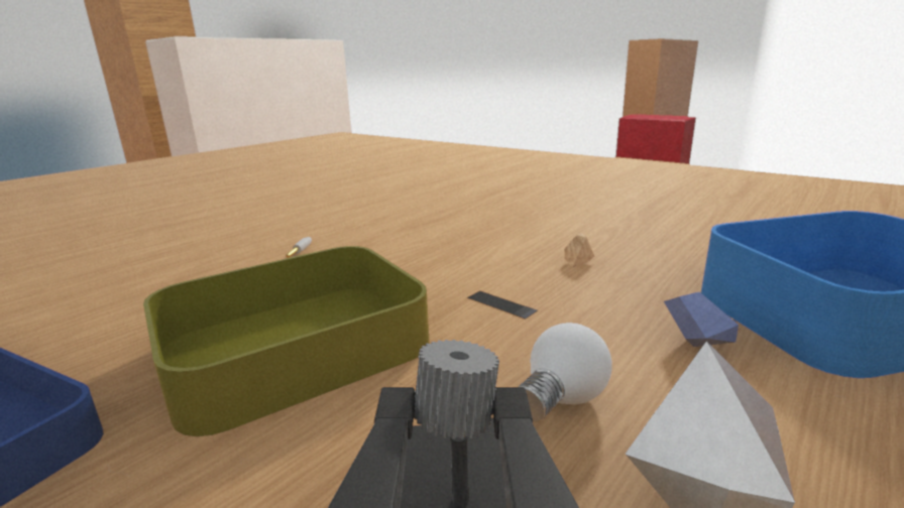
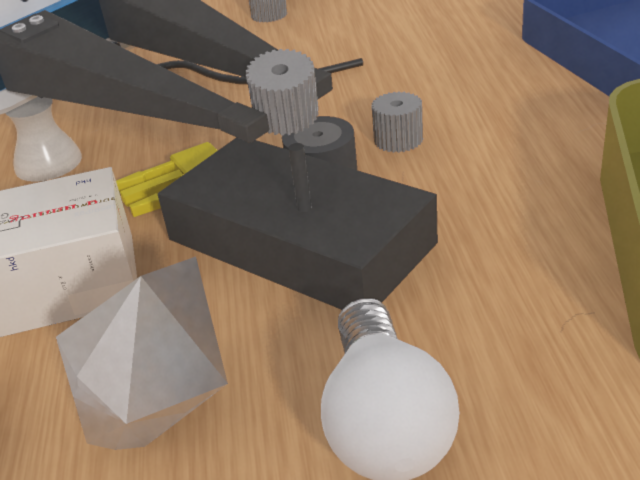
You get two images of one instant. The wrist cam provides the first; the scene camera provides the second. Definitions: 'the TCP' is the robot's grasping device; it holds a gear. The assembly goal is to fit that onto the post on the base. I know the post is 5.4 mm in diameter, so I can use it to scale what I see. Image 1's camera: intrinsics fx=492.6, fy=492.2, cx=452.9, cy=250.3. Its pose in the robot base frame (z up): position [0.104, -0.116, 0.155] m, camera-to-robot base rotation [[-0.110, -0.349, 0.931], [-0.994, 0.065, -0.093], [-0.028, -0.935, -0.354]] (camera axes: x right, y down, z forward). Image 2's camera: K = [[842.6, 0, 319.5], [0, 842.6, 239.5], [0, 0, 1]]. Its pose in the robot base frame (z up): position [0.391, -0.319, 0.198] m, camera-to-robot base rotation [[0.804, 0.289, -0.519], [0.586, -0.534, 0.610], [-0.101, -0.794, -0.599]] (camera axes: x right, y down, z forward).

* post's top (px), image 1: (458, 435)
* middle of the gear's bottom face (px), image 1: (452, 416)
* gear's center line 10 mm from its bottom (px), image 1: (456, 384)
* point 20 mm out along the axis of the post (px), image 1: (457, 379)
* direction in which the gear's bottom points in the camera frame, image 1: [-0.11, 0.97, 0.21]
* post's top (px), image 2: (296, 146)
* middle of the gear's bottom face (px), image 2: (286, 113)
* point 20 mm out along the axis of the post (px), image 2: (289, 95)
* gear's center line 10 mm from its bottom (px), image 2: (282, 90)
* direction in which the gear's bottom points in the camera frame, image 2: [0.08, 0.66, 0.75]
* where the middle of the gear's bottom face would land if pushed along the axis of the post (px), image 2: (290, 141)
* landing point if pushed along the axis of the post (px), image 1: (453, 446)

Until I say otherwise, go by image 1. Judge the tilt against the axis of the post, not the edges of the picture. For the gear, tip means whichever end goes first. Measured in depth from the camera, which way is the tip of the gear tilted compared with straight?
Toward the camera

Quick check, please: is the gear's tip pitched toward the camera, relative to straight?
Yes

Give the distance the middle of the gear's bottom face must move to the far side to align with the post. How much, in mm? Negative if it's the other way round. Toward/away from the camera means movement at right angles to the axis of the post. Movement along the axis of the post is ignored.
5

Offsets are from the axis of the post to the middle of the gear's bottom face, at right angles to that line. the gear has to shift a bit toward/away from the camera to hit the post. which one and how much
away, 5 mm

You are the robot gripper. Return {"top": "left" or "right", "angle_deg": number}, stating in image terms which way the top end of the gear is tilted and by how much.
{"top": "right", "angle_deg": 8}

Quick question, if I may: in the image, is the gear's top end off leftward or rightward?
It is off 8° rightward.

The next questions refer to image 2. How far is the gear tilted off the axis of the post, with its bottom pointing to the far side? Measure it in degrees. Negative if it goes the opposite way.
12
